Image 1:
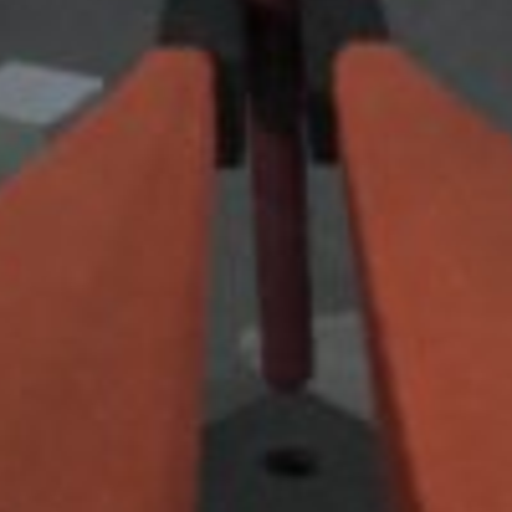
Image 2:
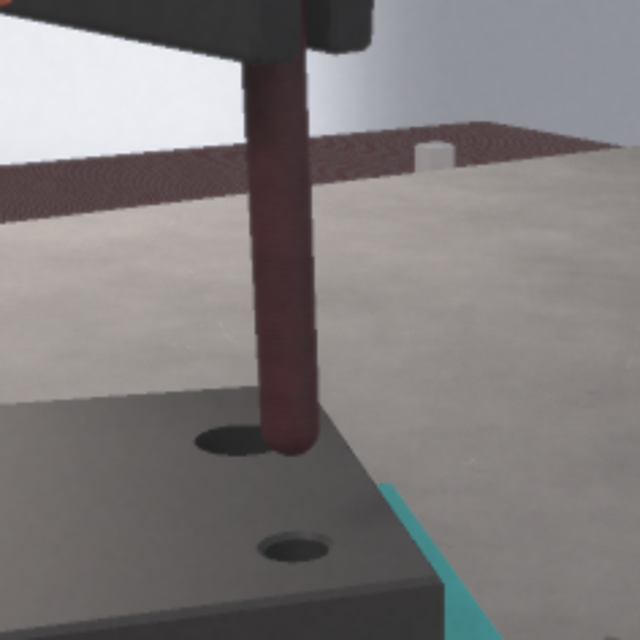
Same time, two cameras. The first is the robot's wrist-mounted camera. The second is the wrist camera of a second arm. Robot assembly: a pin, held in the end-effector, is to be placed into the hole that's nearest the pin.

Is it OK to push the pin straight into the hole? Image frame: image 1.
Yes. It's lined up and straight, so guide it straight in.
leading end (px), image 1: (289, 388)
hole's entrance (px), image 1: (292, 457)
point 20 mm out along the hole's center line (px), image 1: (285, 301)
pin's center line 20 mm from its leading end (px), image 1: (281, 222)
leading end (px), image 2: (291, 454)
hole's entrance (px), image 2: (296, 546)
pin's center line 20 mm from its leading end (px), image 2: (281, 231)
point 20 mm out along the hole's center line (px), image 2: (285, 337)
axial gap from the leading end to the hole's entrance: 9.2 mm
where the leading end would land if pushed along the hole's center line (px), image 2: (296, 546)
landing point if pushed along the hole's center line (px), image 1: (292, 457)
